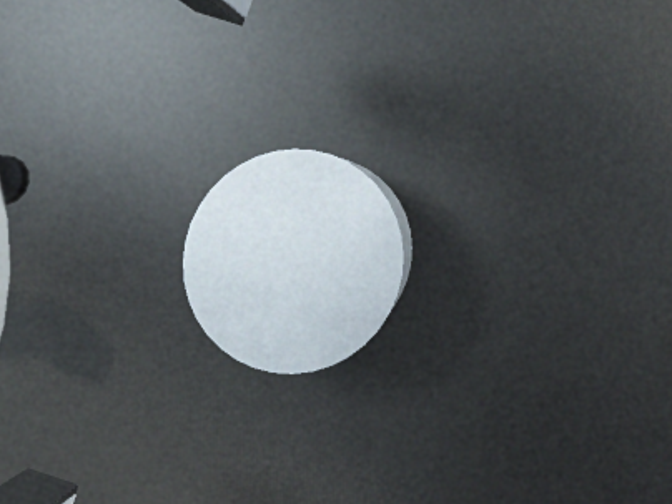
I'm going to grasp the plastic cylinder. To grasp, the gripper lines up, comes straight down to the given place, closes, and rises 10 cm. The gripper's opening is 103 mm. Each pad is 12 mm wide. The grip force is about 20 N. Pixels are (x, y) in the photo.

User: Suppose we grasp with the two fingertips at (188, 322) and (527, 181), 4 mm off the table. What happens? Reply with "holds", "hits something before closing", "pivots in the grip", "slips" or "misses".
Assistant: holds
